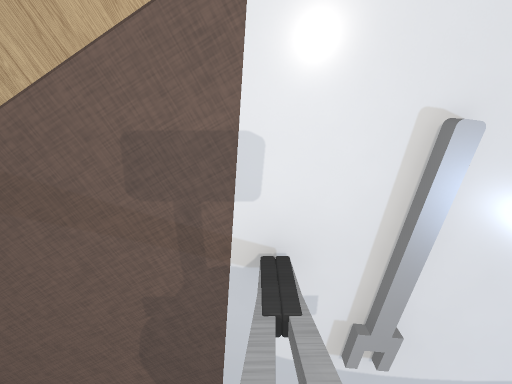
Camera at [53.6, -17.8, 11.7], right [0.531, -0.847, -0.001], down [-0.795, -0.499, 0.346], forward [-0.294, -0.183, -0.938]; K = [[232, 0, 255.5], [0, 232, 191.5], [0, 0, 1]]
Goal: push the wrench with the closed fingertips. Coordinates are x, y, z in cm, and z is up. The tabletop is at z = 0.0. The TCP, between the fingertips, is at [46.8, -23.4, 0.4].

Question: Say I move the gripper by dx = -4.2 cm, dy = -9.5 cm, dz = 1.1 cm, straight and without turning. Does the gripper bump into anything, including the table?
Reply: No.

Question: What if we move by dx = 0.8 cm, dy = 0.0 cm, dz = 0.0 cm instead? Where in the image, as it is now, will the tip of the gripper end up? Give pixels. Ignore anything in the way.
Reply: [282, 256]
